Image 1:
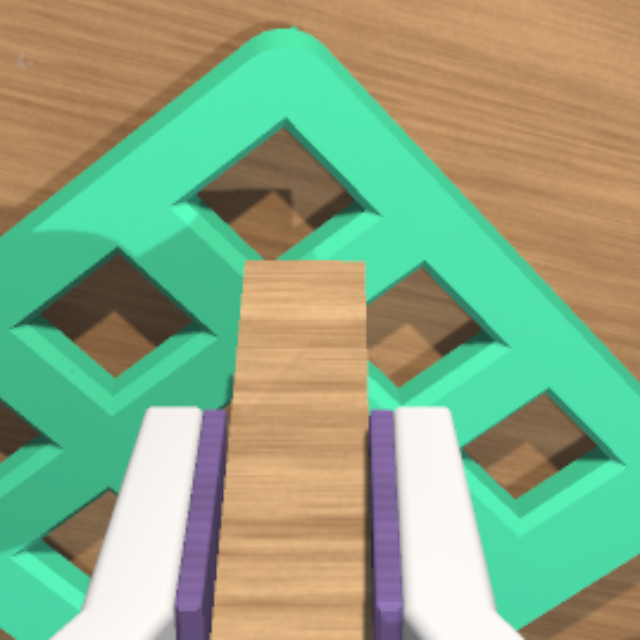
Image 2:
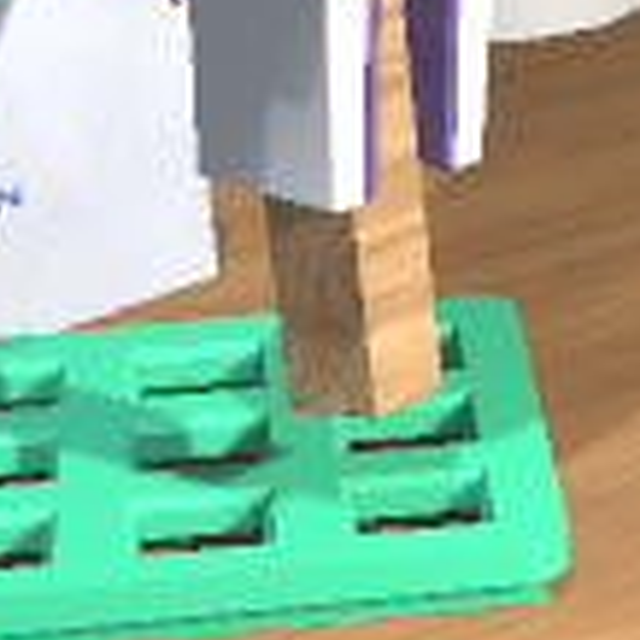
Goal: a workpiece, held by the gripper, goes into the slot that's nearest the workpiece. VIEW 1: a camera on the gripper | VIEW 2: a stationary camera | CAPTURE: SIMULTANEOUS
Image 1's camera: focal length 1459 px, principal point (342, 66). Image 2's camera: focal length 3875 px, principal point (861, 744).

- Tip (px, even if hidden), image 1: (305, 305)
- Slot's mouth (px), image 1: (277, 212)
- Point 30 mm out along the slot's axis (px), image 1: (284, 354)
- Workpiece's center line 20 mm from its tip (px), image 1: (301, 421)
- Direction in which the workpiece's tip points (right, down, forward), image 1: [0.00, -0.51, 0.86]
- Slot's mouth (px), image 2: (416, 500)
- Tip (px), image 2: (366, 400)
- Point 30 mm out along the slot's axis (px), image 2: (396, 288)
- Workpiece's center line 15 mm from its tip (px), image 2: (353, 290)
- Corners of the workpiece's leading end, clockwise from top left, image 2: (293, 409), (356, 382), (438, 391), (375, 419)
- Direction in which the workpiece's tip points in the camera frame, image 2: [0.06, 0.93, 0.36]
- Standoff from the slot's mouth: 15 mm
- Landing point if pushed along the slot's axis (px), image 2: (376, 502)
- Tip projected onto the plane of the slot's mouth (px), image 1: (300, 239)
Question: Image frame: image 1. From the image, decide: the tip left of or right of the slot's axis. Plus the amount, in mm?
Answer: 3 mm right
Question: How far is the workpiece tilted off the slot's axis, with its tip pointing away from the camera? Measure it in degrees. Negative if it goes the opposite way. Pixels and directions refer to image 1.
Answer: -4
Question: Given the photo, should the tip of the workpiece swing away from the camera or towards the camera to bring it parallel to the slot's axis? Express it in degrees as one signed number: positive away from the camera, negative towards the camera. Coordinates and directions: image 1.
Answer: +4
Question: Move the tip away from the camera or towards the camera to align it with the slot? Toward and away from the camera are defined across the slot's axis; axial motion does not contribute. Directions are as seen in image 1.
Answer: Towards
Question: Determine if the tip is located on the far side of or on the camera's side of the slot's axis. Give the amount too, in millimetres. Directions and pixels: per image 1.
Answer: 4 mm to the far side
